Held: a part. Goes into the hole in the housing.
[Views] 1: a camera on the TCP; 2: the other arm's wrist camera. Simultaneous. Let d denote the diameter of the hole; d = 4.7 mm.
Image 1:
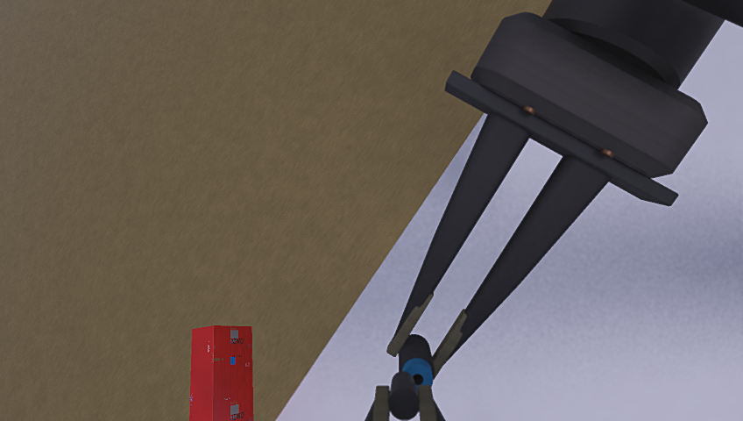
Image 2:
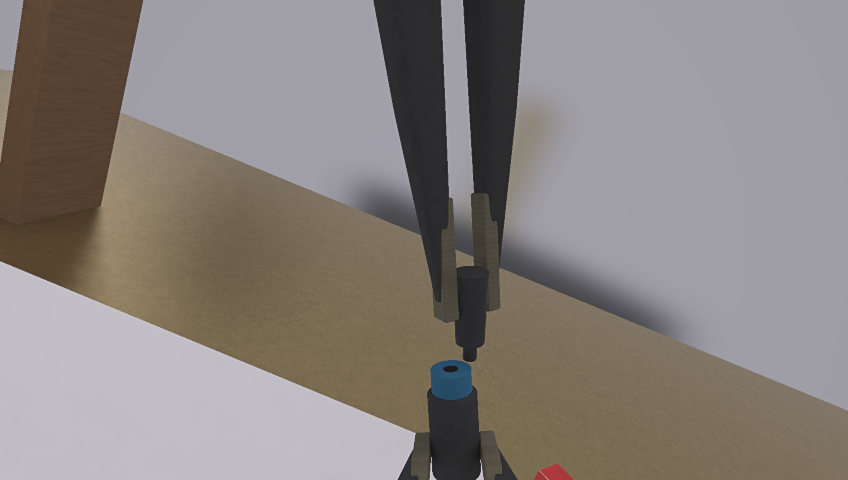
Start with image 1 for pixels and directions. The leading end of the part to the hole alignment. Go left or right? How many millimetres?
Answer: right, 6.3 mm

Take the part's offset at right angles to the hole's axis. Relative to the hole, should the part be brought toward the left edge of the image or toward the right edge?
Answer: It should be brought toward the right edge.

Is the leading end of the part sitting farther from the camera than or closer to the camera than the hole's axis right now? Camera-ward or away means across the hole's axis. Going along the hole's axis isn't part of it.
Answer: closer

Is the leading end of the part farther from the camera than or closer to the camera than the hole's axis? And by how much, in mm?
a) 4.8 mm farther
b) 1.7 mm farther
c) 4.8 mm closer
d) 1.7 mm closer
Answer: d

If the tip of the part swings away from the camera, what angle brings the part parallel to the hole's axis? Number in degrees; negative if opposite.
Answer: -6.6

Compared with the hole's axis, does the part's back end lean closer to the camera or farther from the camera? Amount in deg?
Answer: closer, 6.6 deg
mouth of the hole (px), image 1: (417, 379)
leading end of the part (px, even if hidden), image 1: (402, 378)
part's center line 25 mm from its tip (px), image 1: (403, 399)
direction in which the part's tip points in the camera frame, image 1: [0.05, 0.10, 0.99]
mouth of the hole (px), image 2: (450, 368)
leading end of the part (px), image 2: (469, 358)
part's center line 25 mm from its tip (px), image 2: (470, 284)
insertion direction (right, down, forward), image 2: [0.06, 0.98, 0.18]
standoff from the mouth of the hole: 2.2 mm
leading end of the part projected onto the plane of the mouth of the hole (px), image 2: (470, 365)
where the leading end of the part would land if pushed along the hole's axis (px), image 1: (402, 376)
